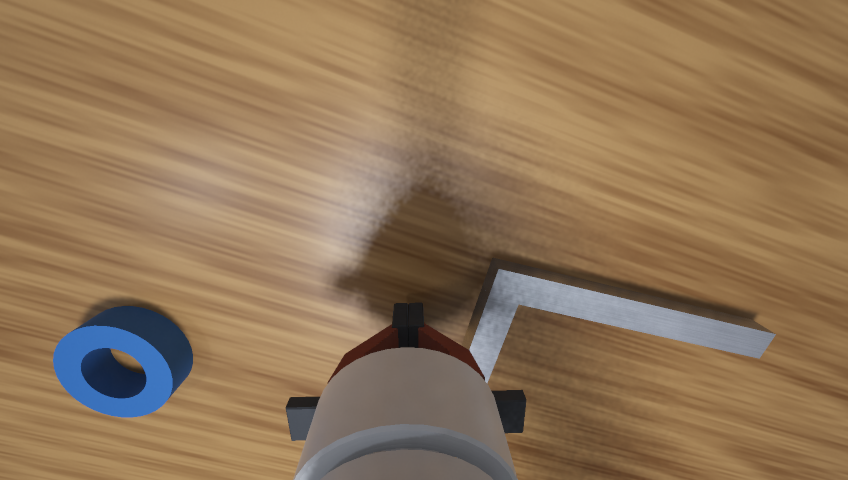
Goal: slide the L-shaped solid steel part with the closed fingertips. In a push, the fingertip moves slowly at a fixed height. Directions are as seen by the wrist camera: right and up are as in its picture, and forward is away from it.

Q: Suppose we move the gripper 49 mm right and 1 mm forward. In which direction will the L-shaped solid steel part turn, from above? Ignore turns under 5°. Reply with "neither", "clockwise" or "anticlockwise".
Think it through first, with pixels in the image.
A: The push goes from (409, 324) to (499, 322).
In the image, it goes mostly right.
The center of mass is at (582, 321).
The push's line passes through the center of mass.
Pushing right, through the center of mass, slides it with almost no turn.
Answer: neither
